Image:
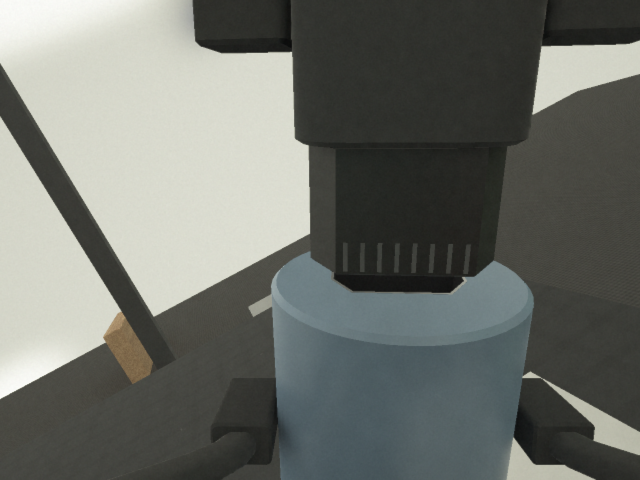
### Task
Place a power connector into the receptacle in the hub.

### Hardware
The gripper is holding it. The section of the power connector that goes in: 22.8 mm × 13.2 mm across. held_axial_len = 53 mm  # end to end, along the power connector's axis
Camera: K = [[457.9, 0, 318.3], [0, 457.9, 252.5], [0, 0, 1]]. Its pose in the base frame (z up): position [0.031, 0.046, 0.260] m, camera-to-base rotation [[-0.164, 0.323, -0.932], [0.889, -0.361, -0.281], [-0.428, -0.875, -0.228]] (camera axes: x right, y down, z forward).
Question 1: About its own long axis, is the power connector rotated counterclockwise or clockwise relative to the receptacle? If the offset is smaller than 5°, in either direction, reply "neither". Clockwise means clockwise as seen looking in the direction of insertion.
neither
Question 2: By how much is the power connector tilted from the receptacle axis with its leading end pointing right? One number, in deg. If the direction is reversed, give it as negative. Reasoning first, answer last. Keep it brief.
Leading end at (399, 257)
20 mm back along its center line: (407, 92)
If it were straight, that would be at (407, 92)
The difference has a component of 0.0 px left
At about 8.88 px/mm, that's 0.0 / 8.88 = 0.0 mm
Its rear end leans asin(0.0 / 20) = 0° that way
=> 0
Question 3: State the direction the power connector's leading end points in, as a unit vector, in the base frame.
[0.00, -0.42, -0.91]
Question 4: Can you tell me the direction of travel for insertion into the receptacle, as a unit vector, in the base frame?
[0.00, -0.42, -0.91]
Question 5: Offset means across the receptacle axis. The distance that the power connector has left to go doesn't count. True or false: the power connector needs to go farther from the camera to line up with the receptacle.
True
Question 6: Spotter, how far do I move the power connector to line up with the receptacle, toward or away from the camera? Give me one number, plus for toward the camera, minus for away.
-23.1 mm
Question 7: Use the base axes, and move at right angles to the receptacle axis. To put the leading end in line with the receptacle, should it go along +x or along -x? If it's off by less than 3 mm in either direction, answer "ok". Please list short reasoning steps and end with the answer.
Move right ≈ -0.2 mm, along [0.01, 0.91, -0.42]
Move farther from the camera ≈ 23.1 mm, along [-1.00, 0.01, -0.01]
x: -0.2 × 0.01 + 23.1 × -1.0 = -23.1 mm
=> -x
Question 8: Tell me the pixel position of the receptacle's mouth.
(397, 277)
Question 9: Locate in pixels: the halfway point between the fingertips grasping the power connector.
(409, 44)
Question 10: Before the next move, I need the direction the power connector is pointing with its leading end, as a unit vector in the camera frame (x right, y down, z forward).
[0.01, 0.95, 0.33]
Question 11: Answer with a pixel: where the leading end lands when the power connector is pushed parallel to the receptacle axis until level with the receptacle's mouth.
(395, 339)
